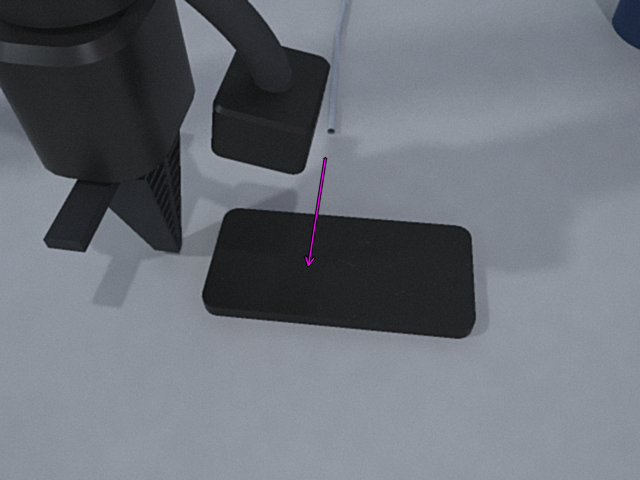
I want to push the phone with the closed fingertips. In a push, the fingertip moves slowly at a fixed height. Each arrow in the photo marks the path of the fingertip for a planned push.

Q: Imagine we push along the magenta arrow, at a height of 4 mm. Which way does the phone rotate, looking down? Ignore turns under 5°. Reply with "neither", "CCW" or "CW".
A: CCW
